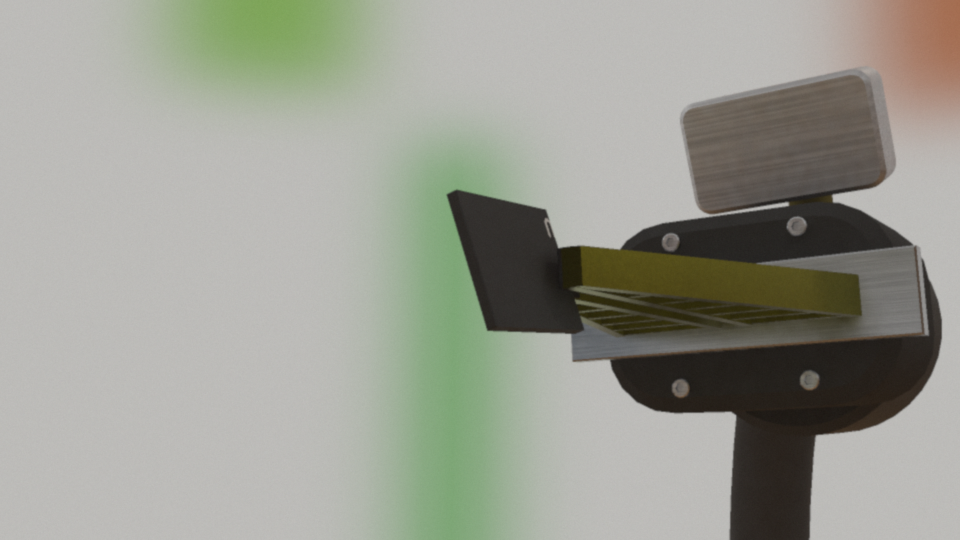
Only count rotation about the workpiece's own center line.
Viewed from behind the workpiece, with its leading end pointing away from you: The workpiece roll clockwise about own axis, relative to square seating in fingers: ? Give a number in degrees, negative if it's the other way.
15

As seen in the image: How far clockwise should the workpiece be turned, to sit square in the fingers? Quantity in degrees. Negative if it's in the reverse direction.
15

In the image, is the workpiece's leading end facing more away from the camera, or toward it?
toward
